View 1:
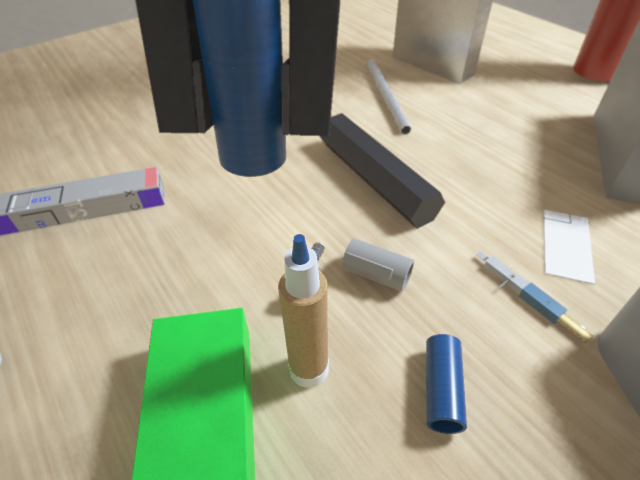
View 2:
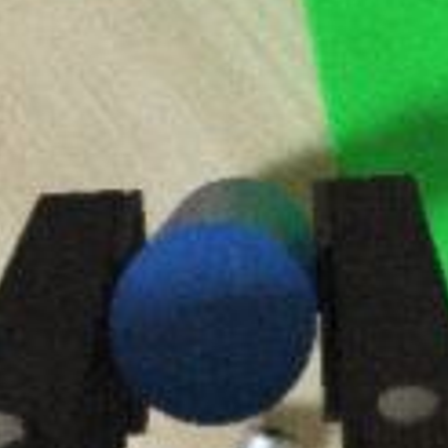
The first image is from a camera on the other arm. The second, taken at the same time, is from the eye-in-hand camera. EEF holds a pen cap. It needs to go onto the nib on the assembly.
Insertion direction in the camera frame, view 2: [-0.13, 0.02, 0.99]
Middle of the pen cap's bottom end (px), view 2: x=238, y=254
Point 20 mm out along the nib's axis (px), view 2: x=170, y=337
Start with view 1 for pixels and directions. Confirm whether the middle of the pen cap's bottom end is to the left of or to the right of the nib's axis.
Left
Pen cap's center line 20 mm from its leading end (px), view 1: x=245, y=85
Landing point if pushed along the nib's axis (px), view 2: x=241, y=224
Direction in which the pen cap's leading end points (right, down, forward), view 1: [-0.02, 0.72, 0.70]
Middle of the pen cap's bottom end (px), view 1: x=253, y=157
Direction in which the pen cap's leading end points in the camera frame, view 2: [-0.09, -0.02, 1.00]
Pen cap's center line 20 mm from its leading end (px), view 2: x=228, y=282
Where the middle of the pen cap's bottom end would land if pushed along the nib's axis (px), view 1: x=269, y=265
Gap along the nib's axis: 44 mm
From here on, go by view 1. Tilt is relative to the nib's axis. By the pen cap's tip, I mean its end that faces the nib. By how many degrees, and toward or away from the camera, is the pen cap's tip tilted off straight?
2 degrees, toward the camera.
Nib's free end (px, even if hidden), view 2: x=178, y=316
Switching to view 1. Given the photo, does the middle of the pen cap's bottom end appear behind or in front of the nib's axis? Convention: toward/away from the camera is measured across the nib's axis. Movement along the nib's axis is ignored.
In front
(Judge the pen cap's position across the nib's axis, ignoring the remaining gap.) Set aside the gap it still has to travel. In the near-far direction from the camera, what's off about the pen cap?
It's too near the camera.
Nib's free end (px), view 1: x=299, y=238
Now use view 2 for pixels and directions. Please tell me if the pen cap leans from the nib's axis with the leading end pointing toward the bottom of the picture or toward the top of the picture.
Up
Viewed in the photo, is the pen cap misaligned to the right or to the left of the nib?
Right
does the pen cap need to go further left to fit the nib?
yes
